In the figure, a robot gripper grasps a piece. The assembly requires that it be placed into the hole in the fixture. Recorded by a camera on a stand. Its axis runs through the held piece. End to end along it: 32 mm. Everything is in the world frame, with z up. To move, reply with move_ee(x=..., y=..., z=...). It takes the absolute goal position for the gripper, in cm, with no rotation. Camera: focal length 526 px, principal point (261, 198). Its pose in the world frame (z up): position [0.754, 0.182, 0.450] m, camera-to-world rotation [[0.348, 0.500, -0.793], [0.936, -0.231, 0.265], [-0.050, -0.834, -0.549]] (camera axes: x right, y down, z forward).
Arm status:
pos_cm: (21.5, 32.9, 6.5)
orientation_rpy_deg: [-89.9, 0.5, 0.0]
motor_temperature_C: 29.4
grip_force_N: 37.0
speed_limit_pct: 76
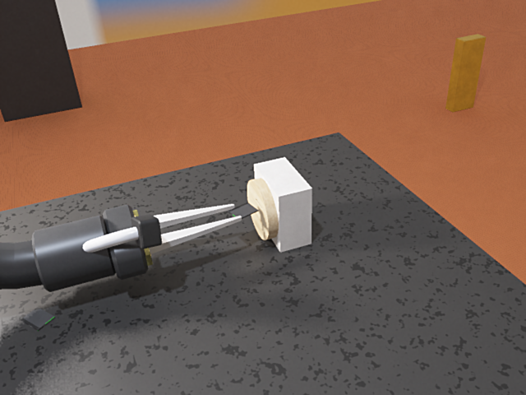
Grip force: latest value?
37.0 N
